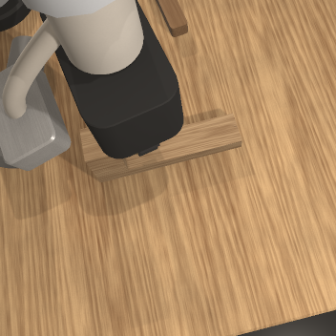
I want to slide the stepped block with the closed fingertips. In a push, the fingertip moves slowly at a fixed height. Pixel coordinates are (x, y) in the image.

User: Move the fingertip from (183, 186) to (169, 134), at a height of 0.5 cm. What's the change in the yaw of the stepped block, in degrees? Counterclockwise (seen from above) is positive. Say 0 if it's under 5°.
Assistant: 34
